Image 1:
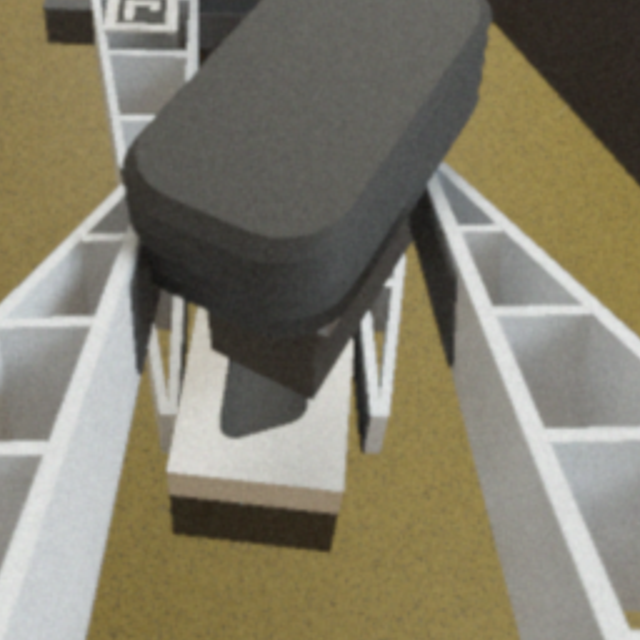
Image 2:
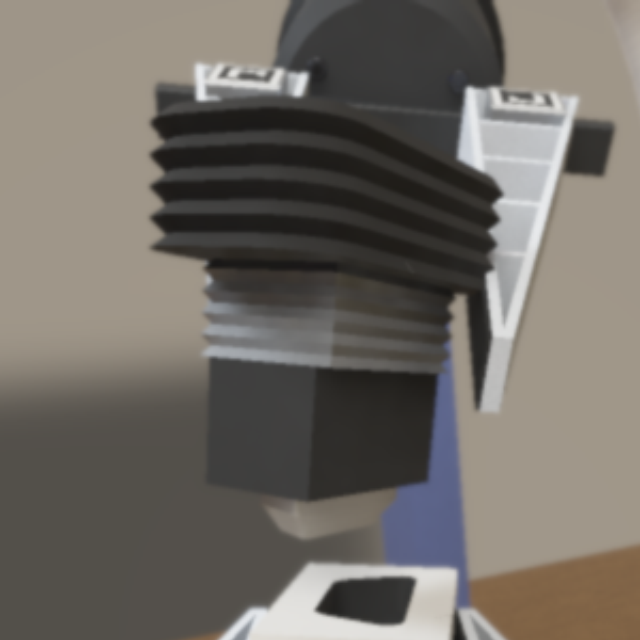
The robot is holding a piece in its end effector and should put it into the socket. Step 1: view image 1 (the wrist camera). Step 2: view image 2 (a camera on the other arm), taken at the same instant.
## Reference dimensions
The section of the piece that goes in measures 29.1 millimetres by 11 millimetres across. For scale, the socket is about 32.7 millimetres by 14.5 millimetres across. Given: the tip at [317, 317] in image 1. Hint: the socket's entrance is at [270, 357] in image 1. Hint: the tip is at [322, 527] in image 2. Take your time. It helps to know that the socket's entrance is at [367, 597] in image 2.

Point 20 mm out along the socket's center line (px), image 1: [275, 288]
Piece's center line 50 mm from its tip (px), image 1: [318, 95]
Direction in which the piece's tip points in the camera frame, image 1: [0.01, 0.67, 0.74]
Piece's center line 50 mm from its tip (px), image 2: [345, 181]
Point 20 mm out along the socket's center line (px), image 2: [369, 473]
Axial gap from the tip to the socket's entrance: 11.5 mm
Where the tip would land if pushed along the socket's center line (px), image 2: [322, 597]
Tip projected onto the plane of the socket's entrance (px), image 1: [312, 354]

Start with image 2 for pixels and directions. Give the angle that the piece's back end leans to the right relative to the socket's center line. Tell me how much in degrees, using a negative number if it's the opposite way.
4

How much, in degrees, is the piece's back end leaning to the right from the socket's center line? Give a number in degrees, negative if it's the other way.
4

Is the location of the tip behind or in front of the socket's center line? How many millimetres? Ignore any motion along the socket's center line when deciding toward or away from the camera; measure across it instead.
In front, 0.3 mm

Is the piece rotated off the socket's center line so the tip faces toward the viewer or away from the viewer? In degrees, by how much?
0°

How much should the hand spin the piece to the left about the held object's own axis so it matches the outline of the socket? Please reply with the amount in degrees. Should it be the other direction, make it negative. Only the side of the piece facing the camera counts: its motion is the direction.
-24

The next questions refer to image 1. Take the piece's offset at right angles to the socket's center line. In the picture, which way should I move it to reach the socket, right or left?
left

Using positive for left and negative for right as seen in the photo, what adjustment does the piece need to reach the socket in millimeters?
+7.2 mm
